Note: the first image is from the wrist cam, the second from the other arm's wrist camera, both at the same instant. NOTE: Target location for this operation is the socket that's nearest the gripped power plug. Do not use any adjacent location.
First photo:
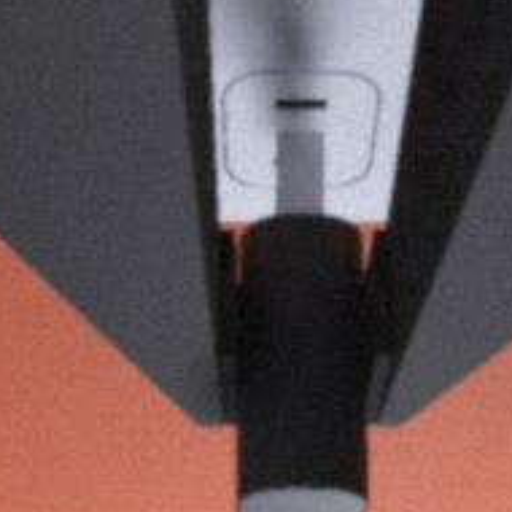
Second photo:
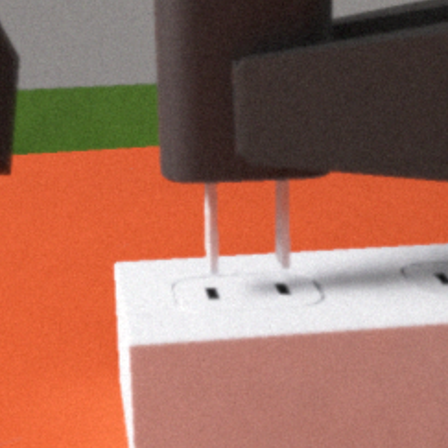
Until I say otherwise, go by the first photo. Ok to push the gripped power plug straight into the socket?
Yes. It's lined up and straight, so guide it straight in.
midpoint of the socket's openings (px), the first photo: (299, 134)
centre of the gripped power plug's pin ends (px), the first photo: (298, 161)
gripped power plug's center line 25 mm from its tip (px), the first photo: (299, 325)
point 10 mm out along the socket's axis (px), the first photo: (300, 196)
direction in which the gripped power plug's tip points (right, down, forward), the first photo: [0.01, -0.95, 0.30]
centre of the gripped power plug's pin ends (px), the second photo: (247, 267)
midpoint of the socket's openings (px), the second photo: (247, 291)
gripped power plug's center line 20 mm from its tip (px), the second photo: (246, 157)
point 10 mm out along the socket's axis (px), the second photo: (246, 237)
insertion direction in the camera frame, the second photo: [-0.01, 0.95, 0.31]
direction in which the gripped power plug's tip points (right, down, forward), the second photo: [-0.01, 0.95, 0.30]
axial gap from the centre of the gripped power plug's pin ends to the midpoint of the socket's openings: 0.004 m
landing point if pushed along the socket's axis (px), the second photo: (248, 290)
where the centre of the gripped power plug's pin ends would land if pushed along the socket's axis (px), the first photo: (298, 133)
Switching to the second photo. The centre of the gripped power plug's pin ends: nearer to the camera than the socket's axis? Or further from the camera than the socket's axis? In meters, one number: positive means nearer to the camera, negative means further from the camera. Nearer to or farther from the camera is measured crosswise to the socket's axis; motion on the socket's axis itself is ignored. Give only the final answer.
0.000
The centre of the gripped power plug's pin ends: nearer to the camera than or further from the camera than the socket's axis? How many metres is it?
0.000 m
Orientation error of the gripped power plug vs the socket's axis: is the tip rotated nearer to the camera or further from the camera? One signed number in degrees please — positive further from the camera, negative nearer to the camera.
-0.3
